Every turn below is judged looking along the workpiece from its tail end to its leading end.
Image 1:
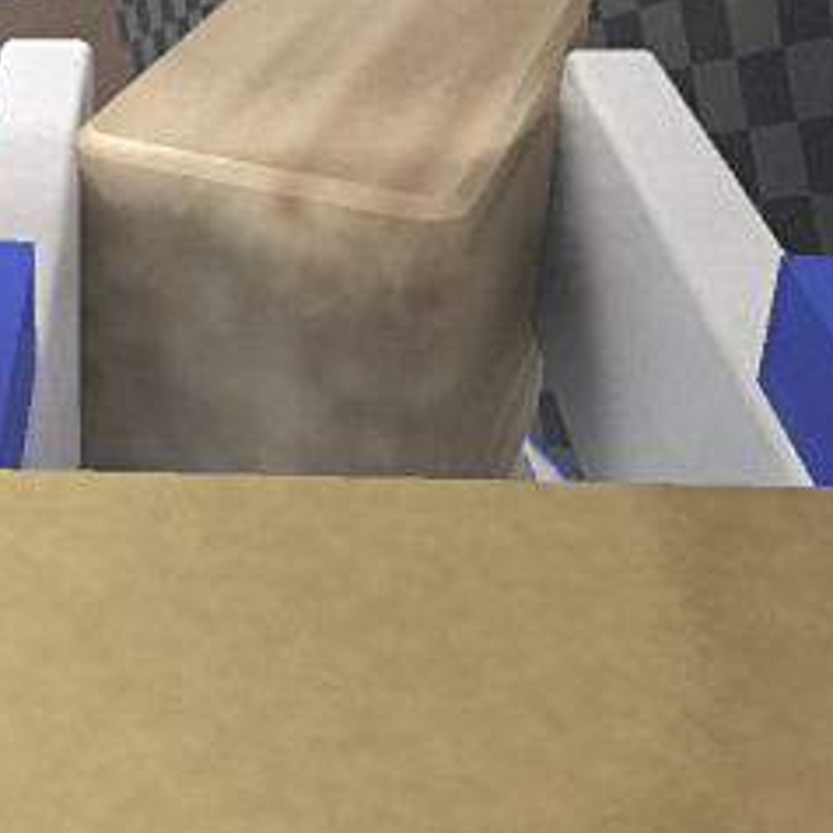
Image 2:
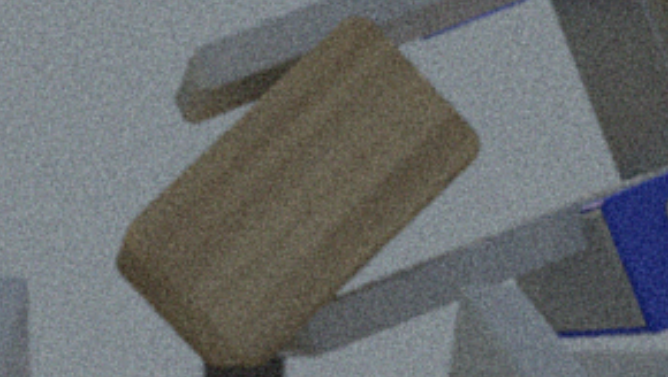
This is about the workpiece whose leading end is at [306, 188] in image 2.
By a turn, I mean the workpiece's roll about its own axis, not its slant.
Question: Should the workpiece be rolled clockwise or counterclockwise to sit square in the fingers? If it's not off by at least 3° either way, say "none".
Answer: Counterclockwise
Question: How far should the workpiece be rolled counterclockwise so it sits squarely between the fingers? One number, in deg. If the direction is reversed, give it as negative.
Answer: +22
